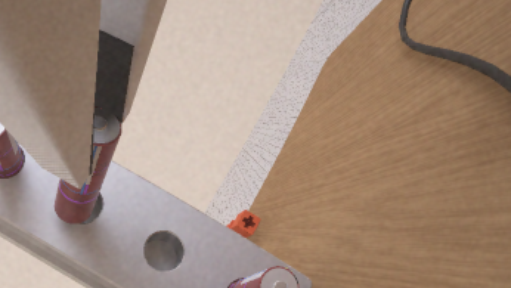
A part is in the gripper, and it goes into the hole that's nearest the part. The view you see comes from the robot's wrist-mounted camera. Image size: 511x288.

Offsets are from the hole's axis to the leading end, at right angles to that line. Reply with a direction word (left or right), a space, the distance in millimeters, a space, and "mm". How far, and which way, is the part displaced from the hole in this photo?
left 3.6 mm

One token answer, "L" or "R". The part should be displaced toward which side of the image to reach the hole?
R

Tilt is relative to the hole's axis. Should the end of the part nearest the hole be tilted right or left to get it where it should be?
right

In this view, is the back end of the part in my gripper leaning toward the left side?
No

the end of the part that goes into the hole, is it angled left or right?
left

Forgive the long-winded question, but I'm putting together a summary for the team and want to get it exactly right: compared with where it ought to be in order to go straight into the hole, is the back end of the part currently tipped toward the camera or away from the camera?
Away

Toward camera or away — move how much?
1.7 mm away from the camera.
